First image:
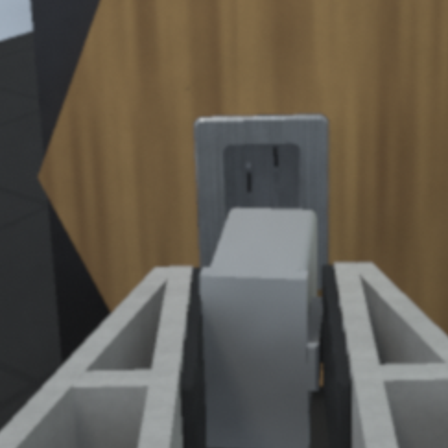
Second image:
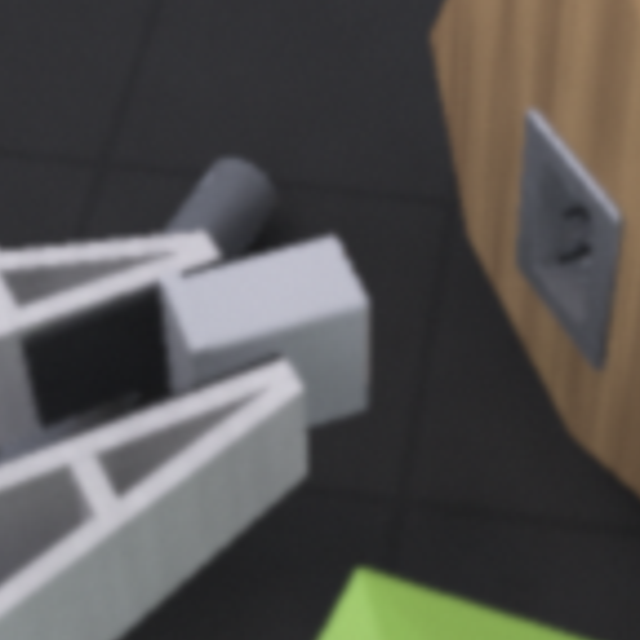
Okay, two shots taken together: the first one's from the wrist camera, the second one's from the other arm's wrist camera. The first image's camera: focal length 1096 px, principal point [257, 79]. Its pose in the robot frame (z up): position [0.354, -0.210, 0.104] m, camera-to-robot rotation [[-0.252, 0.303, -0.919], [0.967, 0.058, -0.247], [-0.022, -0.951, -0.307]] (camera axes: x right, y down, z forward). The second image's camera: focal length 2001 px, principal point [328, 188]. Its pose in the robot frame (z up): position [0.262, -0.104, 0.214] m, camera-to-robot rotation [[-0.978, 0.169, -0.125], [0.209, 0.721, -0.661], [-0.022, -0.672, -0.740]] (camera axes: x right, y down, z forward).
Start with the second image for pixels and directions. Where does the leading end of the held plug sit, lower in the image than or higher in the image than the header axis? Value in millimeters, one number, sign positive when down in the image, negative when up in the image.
-0.8

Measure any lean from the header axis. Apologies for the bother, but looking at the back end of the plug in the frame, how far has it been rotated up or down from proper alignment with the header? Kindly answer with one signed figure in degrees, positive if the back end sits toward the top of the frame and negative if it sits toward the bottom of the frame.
+6°

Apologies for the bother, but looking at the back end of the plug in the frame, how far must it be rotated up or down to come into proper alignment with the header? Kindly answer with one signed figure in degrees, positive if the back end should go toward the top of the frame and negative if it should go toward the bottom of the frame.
-6°

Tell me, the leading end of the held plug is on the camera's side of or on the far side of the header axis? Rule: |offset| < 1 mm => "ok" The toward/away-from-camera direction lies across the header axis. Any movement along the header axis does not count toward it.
Camera's side

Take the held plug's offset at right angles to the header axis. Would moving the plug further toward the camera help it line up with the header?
No

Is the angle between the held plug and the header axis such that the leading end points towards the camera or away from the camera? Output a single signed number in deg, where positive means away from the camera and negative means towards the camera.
-3

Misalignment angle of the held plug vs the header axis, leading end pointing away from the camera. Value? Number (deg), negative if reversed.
-3
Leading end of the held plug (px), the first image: [274, 280]
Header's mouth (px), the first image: [263, 207]
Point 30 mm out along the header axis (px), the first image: [265, 307]
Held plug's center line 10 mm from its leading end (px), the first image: [265, 320]
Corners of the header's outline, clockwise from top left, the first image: [222, 144], [301, 143], [302, 267], [226, 269]
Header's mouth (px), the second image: [561, 243]
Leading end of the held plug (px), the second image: [351, 323]
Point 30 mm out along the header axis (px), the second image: [335, 337]
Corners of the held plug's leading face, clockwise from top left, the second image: [334, 231], [369, 303], [368, 412], [335, 342]
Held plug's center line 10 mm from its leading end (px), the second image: [267, 347]
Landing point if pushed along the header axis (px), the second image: [568, 234]
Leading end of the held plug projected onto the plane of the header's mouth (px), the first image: [270, 189]
